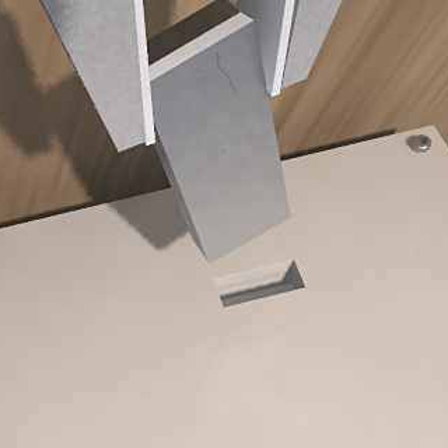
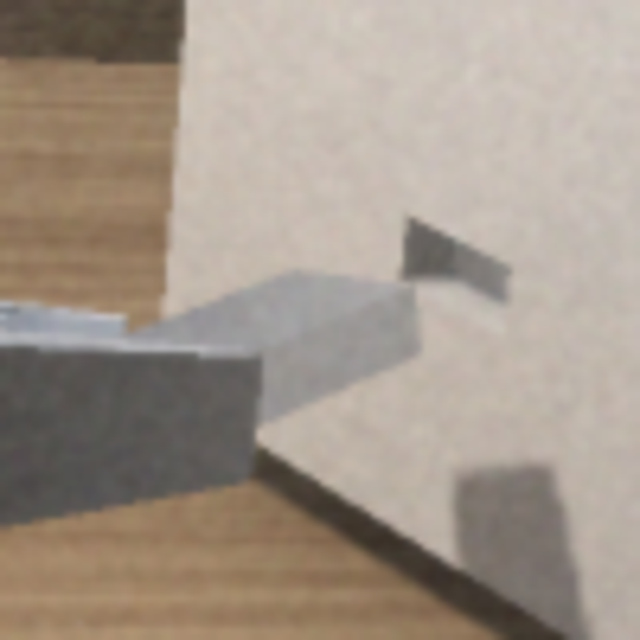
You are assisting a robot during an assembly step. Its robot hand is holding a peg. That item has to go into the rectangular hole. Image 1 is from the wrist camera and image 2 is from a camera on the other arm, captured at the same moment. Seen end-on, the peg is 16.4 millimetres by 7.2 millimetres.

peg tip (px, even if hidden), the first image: [242, 232]
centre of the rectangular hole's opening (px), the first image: [259, 282]
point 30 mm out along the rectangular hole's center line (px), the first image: [260, 159]
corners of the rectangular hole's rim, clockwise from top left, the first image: [214, 278], [293, 258], [305, 287], [223, 307]
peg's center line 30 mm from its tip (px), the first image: [197, 80]
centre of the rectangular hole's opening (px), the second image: [454, 274]
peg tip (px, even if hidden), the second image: [363, 308]
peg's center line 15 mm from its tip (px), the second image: [266, 349]
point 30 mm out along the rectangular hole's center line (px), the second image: [230, 326]
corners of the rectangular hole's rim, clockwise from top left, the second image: [406, 215], [511, 267], [503, 336], [400, 281]
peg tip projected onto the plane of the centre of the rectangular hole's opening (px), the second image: [475, 281]
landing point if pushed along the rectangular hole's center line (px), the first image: [243, 288]
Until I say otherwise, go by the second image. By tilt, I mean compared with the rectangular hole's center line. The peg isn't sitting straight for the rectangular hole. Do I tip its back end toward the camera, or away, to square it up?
Away
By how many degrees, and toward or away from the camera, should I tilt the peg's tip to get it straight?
8.6 degrees, toward the camera.
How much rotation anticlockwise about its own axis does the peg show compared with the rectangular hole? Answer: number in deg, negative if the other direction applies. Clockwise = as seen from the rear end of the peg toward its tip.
12.0
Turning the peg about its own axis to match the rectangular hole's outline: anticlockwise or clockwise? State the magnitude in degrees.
clockwise, 12.0°
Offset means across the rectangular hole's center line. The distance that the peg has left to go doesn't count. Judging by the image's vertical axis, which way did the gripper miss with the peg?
Down
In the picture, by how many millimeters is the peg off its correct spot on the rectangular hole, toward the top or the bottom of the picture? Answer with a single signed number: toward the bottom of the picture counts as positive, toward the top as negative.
+1 mm
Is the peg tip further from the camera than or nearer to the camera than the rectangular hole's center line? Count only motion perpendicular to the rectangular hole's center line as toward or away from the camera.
nearer
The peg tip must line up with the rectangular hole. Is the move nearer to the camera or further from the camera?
further
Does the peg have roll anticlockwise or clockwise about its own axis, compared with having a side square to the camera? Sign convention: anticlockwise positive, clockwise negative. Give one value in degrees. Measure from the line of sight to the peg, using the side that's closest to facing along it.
-22.9
